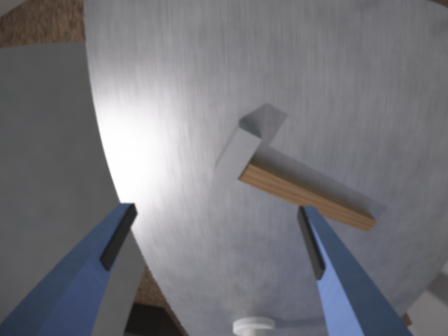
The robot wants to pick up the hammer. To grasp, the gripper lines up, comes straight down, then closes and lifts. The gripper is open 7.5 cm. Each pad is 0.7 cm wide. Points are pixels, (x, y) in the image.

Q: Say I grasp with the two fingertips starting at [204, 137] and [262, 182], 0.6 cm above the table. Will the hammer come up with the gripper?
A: No.
